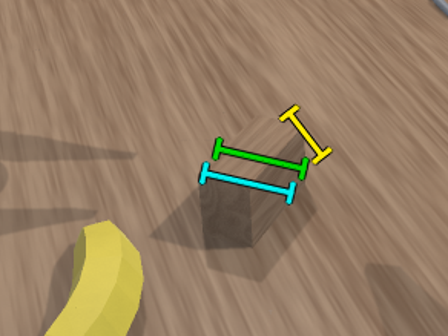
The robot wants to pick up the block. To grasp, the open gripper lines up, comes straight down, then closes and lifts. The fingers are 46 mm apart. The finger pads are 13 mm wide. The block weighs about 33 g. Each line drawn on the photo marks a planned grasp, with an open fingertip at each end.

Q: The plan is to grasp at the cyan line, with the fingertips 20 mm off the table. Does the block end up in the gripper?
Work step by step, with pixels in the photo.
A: Open fingertips: (204, 173) and (290, 192)
Way in: clear.
The fingers overlap it by 14 mm from their tips.
Width at the pads: 26 mm
Once gripped, the pads press on it head-on.
Weight: about 33 g
Center of mass: (254, 178), 9 mm horizontally from the middle of where it's gripped
The pads can hold that.
Answer: Yes.
